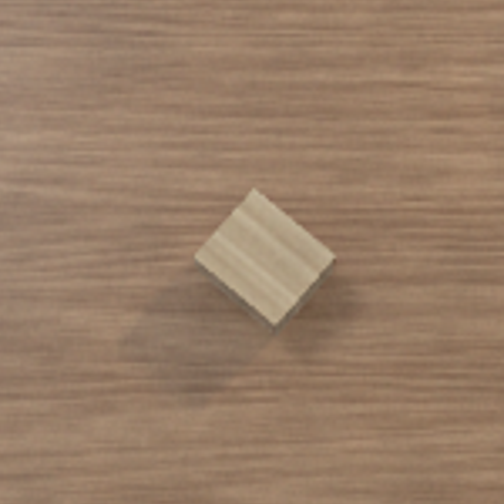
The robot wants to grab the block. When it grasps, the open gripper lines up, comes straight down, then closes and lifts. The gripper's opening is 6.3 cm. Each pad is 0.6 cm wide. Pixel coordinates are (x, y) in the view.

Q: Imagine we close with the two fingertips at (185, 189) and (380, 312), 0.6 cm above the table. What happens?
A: It's held firmly, and lifts cleanly.
